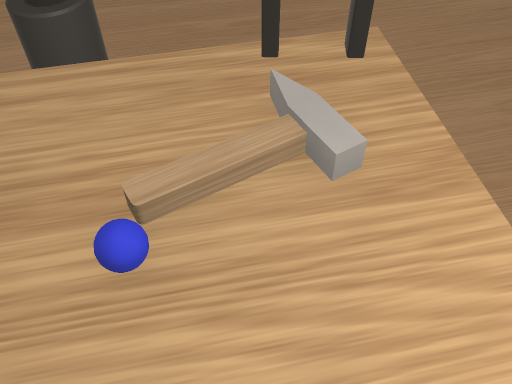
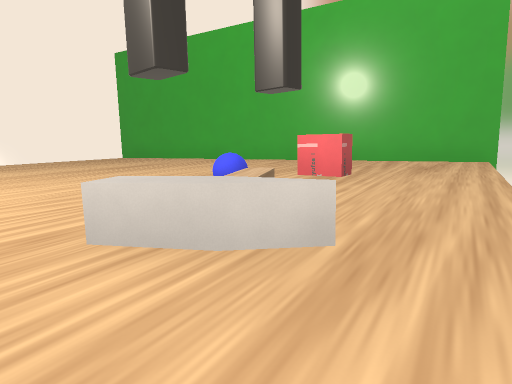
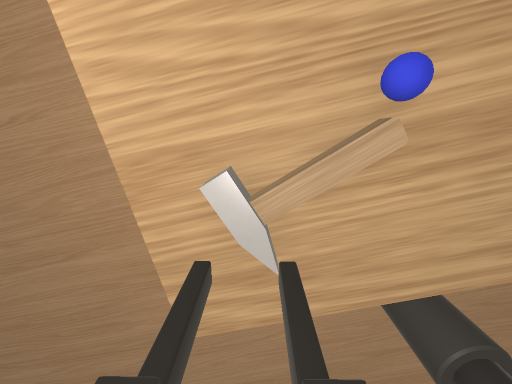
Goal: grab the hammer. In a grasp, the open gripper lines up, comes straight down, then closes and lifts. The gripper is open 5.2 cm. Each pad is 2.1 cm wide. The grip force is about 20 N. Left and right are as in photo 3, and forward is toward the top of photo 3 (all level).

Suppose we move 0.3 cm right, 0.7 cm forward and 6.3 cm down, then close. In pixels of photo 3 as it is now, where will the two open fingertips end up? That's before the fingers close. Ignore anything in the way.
[226, 229] and [276, 229]

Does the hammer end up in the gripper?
Yes.

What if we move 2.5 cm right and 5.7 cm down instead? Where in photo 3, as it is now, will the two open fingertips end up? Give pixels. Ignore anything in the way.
[247, 238] and [297, 238]

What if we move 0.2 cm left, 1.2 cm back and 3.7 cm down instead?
[218, 259] and [272, 259]
